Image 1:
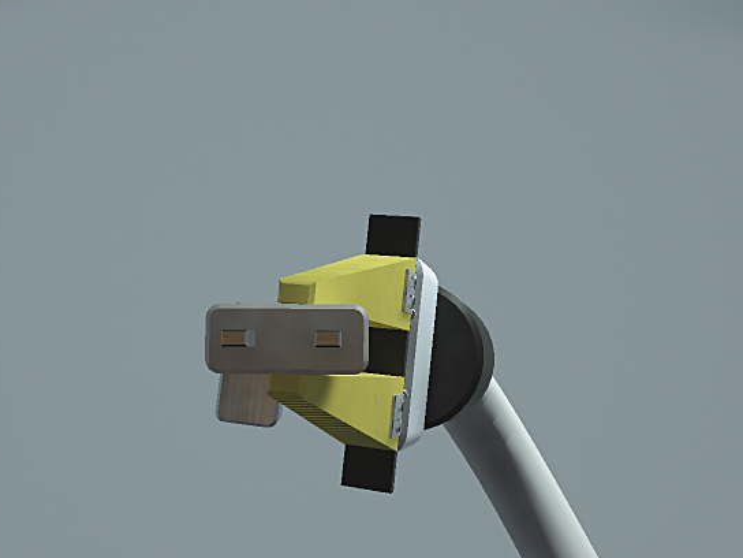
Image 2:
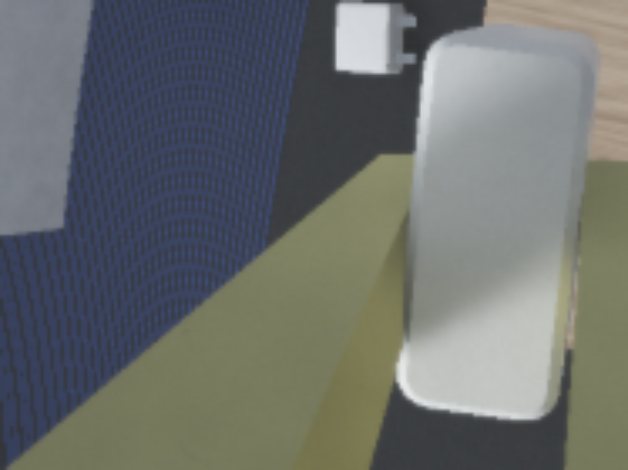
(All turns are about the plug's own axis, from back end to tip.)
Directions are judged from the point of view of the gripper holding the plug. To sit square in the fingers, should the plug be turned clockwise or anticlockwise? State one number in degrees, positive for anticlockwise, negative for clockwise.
+6
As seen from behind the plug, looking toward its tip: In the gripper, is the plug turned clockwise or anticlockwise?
Clockwise
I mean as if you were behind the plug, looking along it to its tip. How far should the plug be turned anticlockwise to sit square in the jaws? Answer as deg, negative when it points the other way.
+6
